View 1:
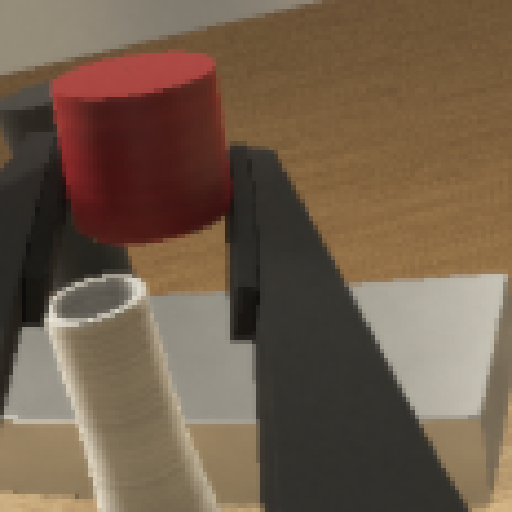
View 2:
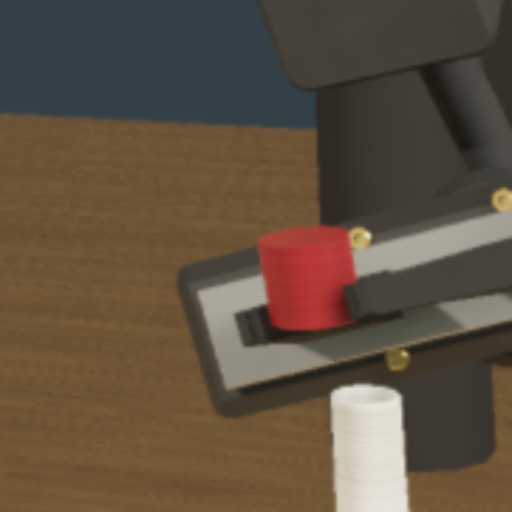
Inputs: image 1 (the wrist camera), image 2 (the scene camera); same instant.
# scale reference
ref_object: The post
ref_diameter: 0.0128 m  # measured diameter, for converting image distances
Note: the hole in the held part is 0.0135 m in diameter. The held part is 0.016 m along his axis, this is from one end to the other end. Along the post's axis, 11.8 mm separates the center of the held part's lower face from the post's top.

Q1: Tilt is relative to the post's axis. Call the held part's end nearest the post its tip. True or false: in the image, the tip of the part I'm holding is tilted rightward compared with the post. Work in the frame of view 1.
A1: False
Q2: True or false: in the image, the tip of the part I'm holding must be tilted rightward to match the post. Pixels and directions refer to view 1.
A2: True
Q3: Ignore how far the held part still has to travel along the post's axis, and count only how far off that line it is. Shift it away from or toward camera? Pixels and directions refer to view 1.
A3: Away
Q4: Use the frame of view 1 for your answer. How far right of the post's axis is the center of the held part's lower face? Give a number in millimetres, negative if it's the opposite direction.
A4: 9.2
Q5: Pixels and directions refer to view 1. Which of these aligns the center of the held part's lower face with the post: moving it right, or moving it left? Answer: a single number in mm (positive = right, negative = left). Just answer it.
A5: -9.2
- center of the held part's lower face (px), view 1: (153, 212)
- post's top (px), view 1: (94, 298)
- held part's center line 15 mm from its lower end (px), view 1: (133, 81)
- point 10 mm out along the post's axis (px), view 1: (72, 223)
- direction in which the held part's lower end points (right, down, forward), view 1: [0.14, 0.96, 0.25]
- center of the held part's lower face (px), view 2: (316, 318)
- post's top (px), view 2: (365, 395)
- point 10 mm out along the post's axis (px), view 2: (362, 342)
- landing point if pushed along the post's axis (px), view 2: (319, 380)
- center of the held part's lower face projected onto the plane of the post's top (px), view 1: (178, 307)
